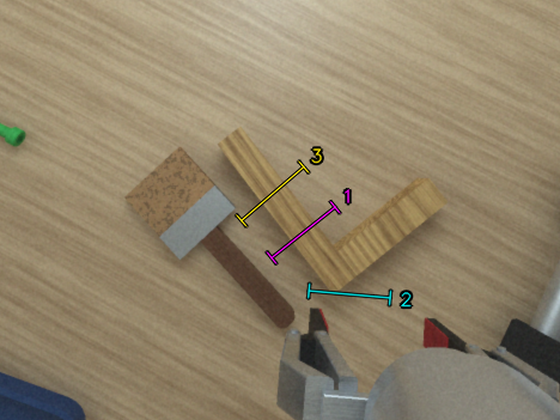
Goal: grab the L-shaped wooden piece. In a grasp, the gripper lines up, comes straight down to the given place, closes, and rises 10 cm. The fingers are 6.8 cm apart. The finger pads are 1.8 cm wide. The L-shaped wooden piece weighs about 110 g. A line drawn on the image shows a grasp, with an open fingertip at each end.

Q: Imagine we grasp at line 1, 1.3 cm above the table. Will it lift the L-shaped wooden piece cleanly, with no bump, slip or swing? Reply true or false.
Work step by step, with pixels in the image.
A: Open fingertips: (271, 257) and (335, 207)
Way in: clear.
The fingers overlap it by 1.8 cm from their tips.
Width at the pads: 2.3 cm
Once gripped, the pads press on it head-on.
Weight: about 110 g
Center of mass: (324, 214), 2.3 cm horizontally from the middle of where it's gripped
The pads can hold that.
Answer: true
